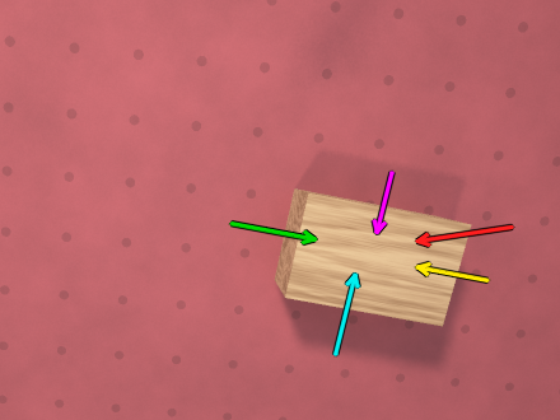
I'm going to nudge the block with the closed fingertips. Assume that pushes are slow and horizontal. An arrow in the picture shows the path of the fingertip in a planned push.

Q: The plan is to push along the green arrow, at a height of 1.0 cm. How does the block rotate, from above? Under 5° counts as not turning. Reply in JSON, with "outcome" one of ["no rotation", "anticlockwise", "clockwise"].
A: {"outcome": "no rotation"}
